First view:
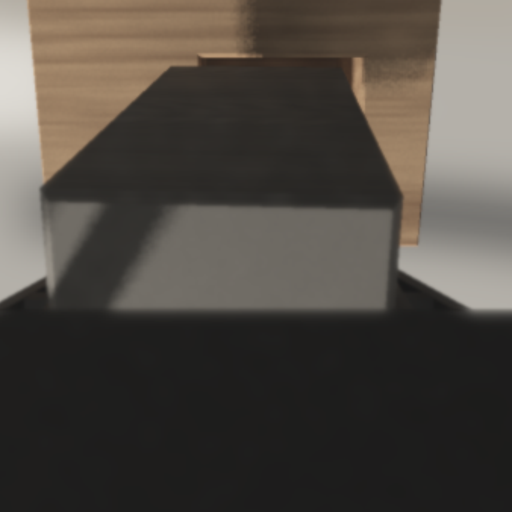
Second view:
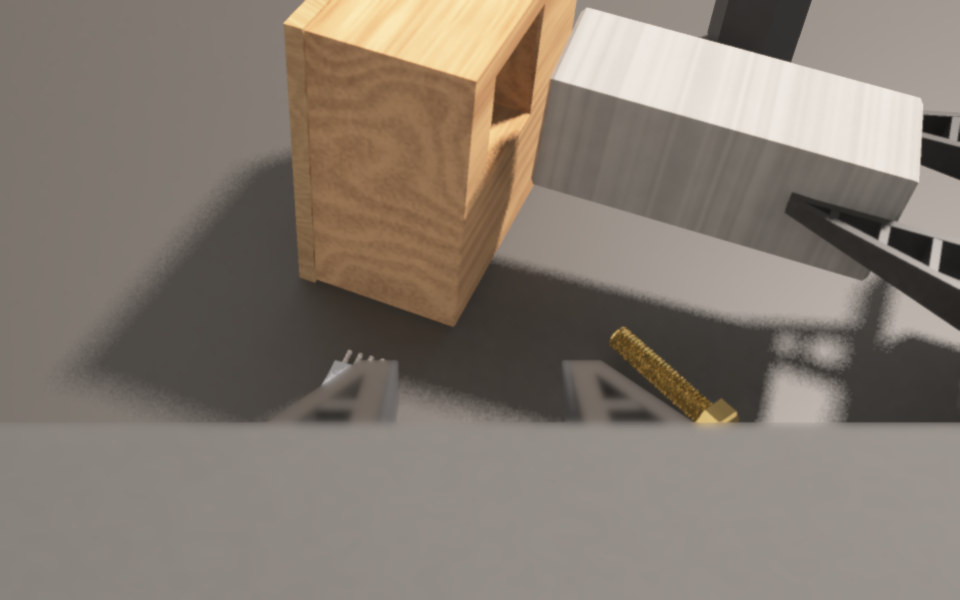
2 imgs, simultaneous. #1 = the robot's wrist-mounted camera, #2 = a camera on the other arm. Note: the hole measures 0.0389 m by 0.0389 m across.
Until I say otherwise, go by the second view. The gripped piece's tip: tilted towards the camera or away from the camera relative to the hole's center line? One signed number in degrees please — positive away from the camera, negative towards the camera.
-5
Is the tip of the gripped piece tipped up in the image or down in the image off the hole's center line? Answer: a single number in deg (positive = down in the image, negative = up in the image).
1
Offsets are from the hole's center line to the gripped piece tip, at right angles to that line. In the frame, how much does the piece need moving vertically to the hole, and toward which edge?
4.0 mm, toward the bottom edge
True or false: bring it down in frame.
True
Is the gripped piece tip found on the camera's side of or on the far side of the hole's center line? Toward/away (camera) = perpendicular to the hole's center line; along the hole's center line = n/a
Far side
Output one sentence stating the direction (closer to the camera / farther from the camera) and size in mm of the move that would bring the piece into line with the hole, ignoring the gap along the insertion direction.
Move it 5.5 mm closer to the camera.
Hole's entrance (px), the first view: (280, 137)
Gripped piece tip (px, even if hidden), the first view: (254, 148)
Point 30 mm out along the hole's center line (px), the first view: (289, 173)
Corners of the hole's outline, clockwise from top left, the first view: (201, 58), (363, 58), (354, 210), (203, 210)
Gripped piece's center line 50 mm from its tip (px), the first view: (243, 215)
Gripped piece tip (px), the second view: (555, 95)
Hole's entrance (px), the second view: (514, 97)
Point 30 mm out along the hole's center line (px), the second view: (611, 125)
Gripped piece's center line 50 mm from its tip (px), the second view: (719, 141)
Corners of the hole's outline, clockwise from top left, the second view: (543, 7), (529, 113), (485, 185), (496, 77)
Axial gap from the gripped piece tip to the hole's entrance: 10.7 mm
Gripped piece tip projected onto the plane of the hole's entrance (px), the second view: (522, 85)
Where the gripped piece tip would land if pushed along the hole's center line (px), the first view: (253, 136)
